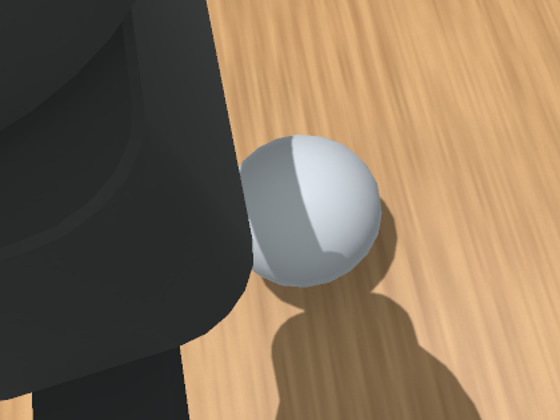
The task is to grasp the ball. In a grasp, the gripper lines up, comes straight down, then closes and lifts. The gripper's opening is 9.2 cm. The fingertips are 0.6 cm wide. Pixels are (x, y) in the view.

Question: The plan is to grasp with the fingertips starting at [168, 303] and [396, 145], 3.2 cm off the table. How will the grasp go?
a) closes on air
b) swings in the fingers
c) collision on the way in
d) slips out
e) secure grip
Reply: e
